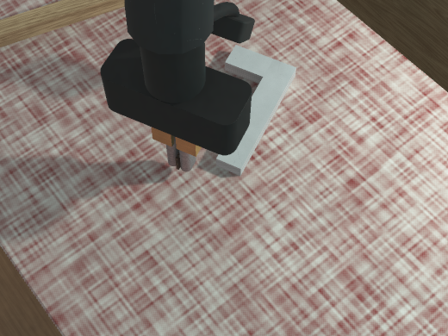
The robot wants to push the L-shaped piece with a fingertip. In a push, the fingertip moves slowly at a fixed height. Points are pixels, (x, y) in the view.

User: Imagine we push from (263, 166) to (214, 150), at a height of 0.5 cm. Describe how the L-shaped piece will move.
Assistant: It slides, and turns clockwise by about 25° (seen from above).
